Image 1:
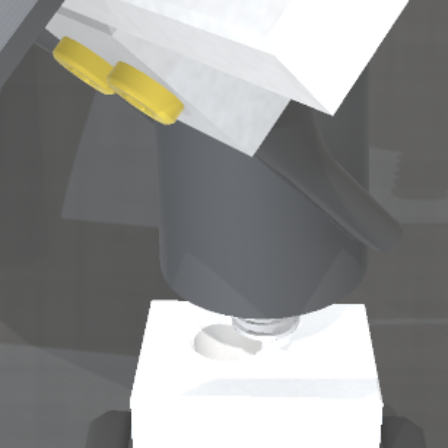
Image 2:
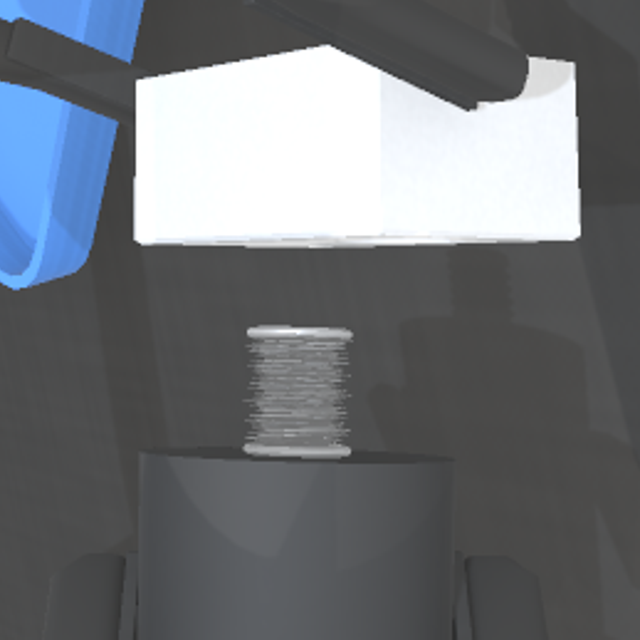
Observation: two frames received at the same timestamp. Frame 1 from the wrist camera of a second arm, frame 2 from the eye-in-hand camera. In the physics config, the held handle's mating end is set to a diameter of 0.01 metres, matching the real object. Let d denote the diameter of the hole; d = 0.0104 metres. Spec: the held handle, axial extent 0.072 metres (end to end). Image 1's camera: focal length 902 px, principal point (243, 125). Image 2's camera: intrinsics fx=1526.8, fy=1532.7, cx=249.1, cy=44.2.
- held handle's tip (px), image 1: (265, 320)
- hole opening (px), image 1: (227, 336)
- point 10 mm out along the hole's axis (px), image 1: (227, 280)
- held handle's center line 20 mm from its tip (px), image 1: (263, 198)
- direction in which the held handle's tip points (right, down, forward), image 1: [0.03, 0.91, 0.42]
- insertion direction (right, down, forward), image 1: [-0.01, 0.93, 0.37]
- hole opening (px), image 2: (398, 241)
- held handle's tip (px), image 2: (299, 328)
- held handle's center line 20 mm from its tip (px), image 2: (295, 559)
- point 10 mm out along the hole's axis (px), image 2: (400, 352)
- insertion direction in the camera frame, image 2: [0.00, -0.99, 0.16]
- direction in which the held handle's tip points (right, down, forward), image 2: [0.03, -0.98, 0.22]
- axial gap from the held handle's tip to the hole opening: 7.9 mm
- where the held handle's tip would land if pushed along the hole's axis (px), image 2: (299, 241)
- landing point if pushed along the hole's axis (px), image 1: (264, 366)

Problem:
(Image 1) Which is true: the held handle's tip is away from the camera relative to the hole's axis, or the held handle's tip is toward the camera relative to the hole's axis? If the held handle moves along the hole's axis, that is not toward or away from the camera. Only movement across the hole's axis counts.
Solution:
toward

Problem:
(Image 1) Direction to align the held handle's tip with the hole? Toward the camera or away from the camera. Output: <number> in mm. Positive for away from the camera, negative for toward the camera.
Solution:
7.4

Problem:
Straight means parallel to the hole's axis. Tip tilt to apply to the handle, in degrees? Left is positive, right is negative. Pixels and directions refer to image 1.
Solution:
+2°

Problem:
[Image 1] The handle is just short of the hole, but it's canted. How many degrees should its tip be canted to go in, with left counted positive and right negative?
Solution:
+2°

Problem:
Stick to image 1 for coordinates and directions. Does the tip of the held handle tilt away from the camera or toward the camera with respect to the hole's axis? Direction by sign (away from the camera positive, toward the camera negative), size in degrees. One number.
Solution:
3

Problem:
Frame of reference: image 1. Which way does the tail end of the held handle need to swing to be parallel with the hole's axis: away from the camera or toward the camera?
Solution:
away

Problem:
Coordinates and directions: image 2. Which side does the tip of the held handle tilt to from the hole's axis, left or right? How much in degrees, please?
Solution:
right, 1°
